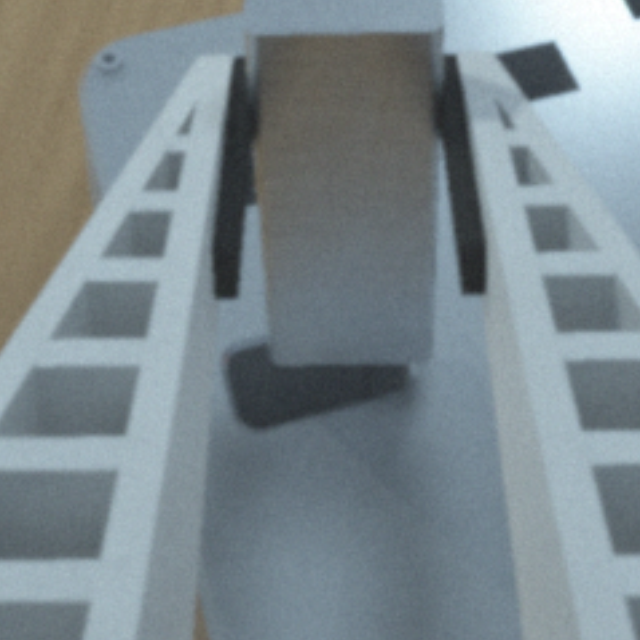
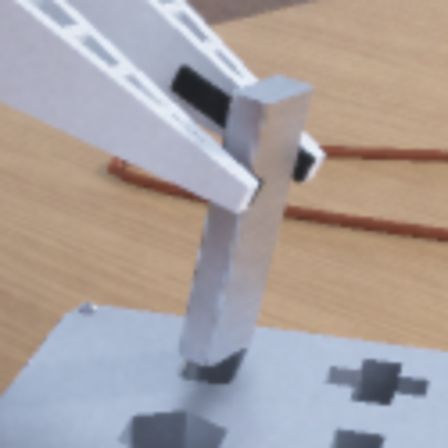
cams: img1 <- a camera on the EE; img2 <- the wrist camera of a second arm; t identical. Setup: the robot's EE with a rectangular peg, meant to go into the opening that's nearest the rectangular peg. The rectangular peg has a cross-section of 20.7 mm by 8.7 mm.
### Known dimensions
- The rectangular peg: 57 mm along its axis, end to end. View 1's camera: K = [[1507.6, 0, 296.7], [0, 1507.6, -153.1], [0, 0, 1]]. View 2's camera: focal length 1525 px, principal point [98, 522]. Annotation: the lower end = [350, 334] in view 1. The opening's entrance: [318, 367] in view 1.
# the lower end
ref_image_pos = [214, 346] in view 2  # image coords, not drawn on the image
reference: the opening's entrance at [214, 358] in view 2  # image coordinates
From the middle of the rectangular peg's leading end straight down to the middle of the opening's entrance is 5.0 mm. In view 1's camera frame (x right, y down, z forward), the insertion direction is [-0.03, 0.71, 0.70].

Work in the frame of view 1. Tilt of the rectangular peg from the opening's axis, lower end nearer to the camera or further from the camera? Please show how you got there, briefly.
If it were straight, the rectangular peg would be seen about 28° from end-on
It's seen about 35° from end-on
Its top leans 35 - 28 = 7° further from the camera, so its lower end points nearer to the camera
Answer: nearer
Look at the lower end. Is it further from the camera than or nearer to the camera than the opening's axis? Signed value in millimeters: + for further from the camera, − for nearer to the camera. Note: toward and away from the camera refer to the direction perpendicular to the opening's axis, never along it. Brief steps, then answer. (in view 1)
View 1: lower end at [350, 334], opening at [318, 367]
View 2: lower end at [214, 346], opening at [214, 358]
Let g be the gap along the axis, d the offset away from view 1's camera, and s the offset to the right in view 1
s ≈ 3.6 mm
In view 1 it looks 4.4 mm out along the axis: 0.44 g + 0.9 d - 0.02 s = 4.4
In view 2 it looks 2.6 mm out along the axis: 0.9 g - 0.24 d - 0.35 s = 2.6
Solving: g = 5.0 mm, d = 2.5 mm
Answer: 2.5
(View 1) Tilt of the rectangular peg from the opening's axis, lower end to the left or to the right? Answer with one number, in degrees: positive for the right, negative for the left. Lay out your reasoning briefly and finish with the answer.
Lower end at [350, 334]
50 mm back along its center line: [344, 53]
If it were straight, that would be at [377, 101]
The difference has a component of 38.2 px to the left
At about 9.51 px/mm, that's 38.2 / 9.51 = 4.0 mm
Its top leans asin(4.0 / 50) = 5° that way, so its lower end points to the right
Answer: 5
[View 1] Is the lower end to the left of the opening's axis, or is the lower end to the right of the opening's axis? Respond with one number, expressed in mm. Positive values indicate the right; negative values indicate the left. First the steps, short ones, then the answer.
Lower end at [350, 334], opening at [318, 367]
Gap along the axis ≈ 5.0 mm
Pushed straight in, it lands at [348, 352]
Its miss has a component of 27.9 px to the right
Scale that way ≈ 7.77 px/mm
Offset = 27.9 / 7.77 = 3.6 mm
Answer: 3.6
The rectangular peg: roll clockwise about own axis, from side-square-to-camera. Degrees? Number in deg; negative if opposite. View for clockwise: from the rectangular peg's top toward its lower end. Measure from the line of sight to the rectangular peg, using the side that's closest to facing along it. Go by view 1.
0
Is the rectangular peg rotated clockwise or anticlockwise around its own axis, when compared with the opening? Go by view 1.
clockwise
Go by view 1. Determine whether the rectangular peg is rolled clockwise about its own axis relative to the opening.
yes
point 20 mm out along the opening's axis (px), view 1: [325, 288]
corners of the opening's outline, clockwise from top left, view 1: [221, 351], [389, 306], [417, 383], [244, 431]
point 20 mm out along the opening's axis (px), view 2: [219, 274]
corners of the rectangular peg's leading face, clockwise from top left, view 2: [173, 353], [221, 326], [254, 340], [208, 368]
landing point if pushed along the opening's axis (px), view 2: [213, 367]
